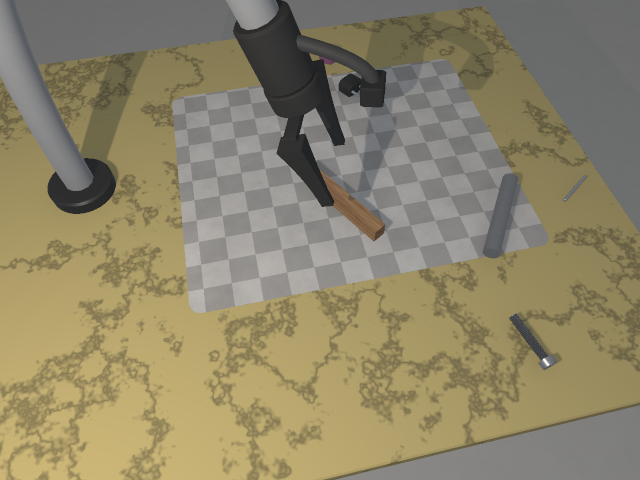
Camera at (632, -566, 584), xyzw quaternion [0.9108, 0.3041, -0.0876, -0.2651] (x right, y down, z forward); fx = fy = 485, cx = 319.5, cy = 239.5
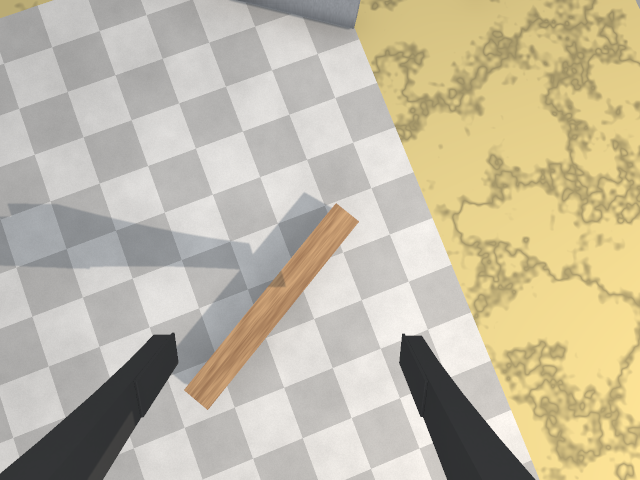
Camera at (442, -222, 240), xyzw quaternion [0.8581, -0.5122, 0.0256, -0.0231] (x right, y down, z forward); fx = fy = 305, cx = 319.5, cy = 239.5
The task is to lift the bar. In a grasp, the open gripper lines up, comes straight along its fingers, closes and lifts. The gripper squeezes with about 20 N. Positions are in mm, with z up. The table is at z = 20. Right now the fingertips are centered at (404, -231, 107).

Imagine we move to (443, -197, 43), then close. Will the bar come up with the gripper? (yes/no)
no

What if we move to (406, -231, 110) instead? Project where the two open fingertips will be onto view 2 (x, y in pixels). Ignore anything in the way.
(176, 346) and (403, 346)

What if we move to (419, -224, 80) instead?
(202, 300) and (386, 301)

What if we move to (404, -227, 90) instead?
(185, 333) and (382, 333)

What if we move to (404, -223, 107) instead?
(160, 338) and (383, 339)

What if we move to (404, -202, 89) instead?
(141, 308) and (337, 309)

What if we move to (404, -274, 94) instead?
(270, 383) and (472, 383)

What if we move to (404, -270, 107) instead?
(259, 392) and (482, 392)

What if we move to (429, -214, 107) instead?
(171, 275) and (391, 277)
